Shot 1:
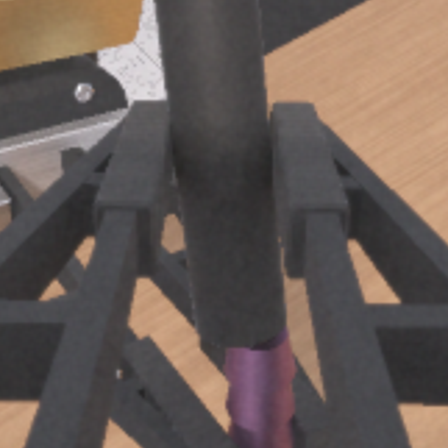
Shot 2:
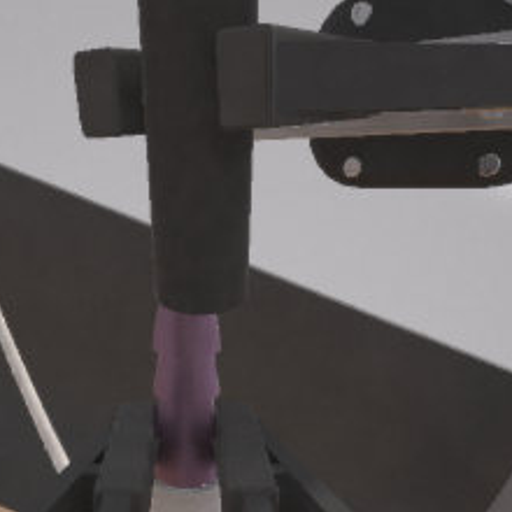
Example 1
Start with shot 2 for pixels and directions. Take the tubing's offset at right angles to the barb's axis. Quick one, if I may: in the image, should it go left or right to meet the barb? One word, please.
left
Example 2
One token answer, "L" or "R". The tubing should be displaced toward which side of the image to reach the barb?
L
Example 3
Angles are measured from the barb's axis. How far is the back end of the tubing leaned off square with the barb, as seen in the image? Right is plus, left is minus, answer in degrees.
-1.7°
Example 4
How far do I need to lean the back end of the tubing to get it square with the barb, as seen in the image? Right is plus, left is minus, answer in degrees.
1.7°
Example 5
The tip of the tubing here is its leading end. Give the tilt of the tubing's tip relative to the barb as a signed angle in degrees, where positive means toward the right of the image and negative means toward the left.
+1.7°
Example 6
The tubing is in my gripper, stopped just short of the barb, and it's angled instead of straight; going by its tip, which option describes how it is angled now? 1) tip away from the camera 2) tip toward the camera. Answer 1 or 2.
1
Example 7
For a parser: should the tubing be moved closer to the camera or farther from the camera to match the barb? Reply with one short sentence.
It should be moved farther from the camera.
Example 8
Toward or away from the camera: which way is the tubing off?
Toward the camera
